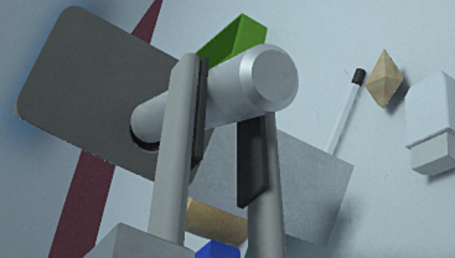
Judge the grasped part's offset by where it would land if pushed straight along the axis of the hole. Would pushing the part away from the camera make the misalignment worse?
No

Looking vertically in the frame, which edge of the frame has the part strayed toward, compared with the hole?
The top edge

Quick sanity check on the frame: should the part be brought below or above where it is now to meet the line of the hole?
Below

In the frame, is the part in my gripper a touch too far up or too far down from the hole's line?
up

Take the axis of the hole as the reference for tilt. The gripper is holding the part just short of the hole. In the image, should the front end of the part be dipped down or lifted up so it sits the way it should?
up

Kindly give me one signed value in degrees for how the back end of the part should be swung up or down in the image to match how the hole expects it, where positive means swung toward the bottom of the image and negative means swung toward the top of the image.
+6.4°
